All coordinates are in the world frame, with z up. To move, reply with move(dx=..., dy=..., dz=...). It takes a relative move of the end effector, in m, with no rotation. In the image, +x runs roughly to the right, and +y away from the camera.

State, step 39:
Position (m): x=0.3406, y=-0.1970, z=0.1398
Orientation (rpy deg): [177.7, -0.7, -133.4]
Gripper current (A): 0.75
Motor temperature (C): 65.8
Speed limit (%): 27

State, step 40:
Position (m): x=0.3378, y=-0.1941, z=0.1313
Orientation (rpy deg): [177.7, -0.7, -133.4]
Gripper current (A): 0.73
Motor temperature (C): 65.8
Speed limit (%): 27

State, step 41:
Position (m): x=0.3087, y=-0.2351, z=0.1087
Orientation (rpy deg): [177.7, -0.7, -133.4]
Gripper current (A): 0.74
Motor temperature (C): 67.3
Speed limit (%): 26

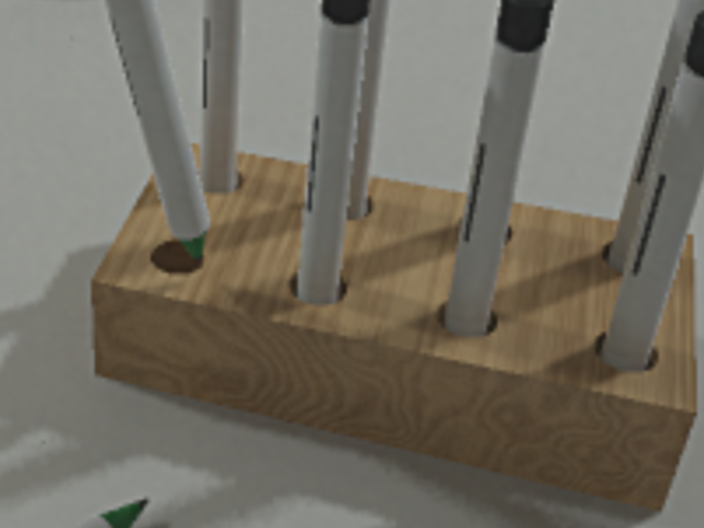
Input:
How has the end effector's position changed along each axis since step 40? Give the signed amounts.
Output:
x=-0.0291, y=-0.0410, z=-0.0226
